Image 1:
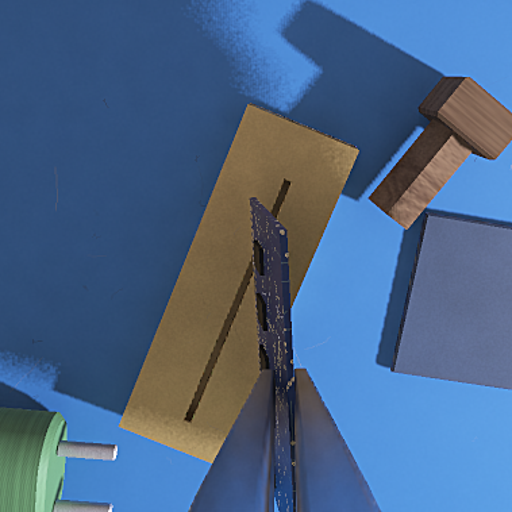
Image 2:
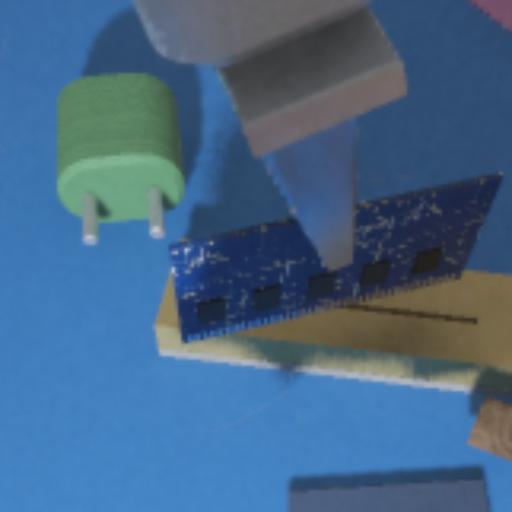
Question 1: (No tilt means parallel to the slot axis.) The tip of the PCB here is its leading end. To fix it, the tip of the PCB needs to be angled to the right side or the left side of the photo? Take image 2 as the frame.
It needs to be angled to the right side.

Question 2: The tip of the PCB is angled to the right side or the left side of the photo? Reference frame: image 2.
It is angled to the left side.

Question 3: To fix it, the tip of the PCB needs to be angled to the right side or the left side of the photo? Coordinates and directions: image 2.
It needs to be angled to the right side.

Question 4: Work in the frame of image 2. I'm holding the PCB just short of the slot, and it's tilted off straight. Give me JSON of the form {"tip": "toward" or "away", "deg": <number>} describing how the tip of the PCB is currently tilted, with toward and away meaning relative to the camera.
{"tip": "away", "deg": 11}

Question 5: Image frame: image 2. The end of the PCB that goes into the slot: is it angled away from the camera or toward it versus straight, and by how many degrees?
Away from the camera, 11°

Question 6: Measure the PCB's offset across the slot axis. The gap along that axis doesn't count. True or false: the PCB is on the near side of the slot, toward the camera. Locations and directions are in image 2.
True

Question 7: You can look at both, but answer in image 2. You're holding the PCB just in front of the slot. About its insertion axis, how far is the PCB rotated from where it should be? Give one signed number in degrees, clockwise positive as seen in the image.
-25°

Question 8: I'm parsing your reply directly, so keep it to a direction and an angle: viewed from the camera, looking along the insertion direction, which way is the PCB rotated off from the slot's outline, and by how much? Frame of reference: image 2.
counterclockwise 25°

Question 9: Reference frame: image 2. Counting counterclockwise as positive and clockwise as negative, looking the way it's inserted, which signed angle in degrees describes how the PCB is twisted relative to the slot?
25°

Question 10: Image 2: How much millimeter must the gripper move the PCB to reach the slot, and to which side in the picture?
3.5 mm to the right

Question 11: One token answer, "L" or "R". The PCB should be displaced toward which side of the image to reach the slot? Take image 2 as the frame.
R
